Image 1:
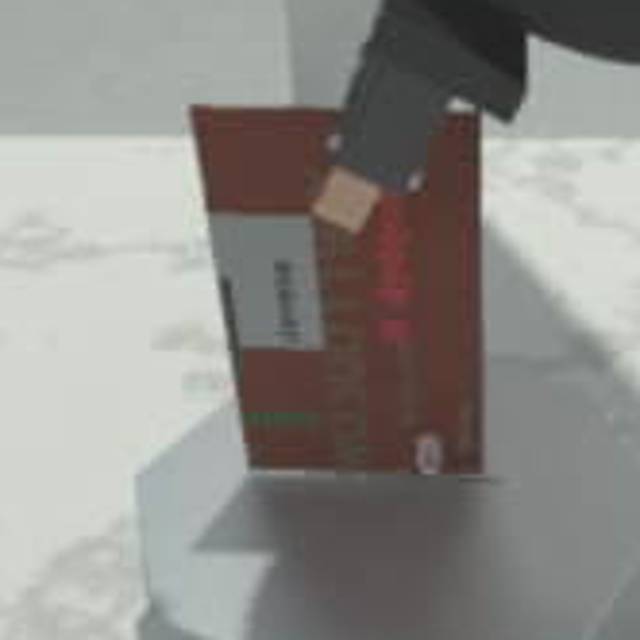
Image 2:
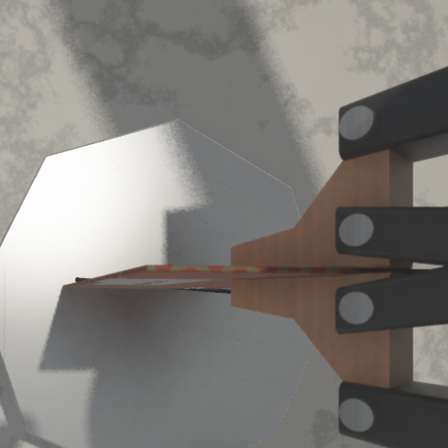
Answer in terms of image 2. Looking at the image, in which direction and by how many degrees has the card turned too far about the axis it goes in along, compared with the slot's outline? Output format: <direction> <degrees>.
counterclockwise 4.0

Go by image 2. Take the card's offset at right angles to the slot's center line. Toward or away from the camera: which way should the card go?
Away from the camera

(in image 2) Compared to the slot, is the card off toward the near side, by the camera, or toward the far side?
Toward the near side, 4 mm.

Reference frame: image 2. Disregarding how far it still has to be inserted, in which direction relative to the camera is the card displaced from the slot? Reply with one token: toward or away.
toward
